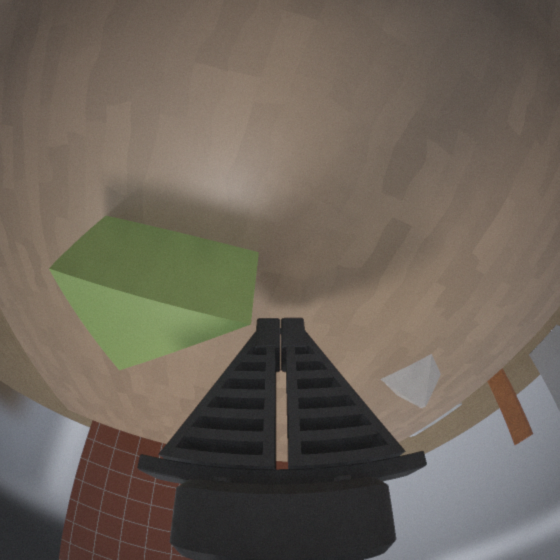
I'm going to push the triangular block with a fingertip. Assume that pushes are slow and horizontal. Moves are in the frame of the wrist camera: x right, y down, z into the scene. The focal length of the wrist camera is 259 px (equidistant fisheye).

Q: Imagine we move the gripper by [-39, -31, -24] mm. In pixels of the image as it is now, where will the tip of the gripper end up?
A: [180, 263]

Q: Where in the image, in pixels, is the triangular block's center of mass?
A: [147, 290]

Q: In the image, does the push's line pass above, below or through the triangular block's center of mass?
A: Above it

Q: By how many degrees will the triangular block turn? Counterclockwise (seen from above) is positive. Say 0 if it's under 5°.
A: 51

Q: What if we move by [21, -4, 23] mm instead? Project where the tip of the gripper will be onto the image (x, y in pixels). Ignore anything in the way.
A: [317, 316]
